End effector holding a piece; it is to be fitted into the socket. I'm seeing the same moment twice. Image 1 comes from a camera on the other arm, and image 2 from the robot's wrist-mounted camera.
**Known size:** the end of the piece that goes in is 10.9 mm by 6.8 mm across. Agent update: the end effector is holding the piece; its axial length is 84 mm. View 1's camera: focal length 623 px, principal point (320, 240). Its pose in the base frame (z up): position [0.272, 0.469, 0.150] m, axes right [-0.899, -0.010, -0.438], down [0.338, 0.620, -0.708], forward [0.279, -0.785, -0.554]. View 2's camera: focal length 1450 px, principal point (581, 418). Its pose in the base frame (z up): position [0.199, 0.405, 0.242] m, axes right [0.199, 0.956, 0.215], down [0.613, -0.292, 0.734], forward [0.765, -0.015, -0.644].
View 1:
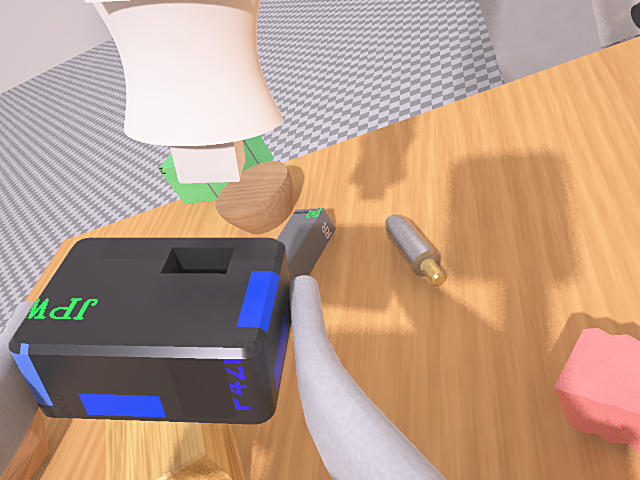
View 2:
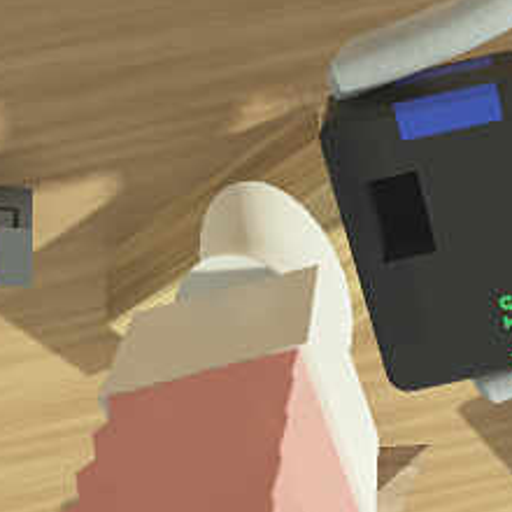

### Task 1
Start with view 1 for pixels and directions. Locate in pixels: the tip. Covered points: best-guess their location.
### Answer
(213, 173)

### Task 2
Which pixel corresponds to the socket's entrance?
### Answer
(198, 260)

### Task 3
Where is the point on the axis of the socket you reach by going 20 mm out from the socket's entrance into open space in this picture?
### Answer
(174, 156)

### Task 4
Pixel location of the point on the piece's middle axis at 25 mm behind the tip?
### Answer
(185, 35)

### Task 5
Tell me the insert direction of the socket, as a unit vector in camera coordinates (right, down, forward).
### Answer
[0.07, 0.80, 0.60]

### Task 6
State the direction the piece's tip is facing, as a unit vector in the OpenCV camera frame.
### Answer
[0.07, 0.79, 0.60]

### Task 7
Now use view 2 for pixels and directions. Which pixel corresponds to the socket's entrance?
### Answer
(400, 217)

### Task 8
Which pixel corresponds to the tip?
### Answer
(283, 260)

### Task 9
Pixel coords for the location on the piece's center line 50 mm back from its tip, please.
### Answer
(243, 453)

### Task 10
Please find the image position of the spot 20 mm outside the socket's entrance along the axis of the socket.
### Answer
(398, 275)

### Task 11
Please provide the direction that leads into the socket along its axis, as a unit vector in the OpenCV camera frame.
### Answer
[-0.10, -0.46, 0.88]

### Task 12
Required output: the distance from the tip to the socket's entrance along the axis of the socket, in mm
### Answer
8 mm

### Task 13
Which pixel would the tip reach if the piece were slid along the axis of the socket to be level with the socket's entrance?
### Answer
(289, 236)

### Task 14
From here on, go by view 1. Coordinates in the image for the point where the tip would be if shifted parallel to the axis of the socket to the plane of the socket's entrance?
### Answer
(220, 212)

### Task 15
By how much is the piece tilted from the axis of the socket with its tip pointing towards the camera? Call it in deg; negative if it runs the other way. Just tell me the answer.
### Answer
-0.5

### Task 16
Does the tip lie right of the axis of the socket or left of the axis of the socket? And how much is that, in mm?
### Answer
right, 6 mm

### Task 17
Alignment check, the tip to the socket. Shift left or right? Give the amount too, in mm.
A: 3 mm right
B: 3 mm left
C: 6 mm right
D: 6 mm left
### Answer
D

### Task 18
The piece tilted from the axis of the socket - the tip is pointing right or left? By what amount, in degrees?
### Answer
right, 0.2 degrees

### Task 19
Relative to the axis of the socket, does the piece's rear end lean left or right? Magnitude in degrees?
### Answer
left, 0.2 degrees

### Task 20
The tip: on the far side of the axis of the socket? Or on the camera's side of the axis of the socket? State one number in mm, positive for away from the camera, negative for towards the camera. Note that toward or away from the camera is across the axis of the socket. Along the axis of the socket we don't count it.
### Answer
13

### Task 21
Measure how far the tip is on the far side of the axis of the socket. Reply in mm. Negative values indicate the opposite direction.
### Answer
13
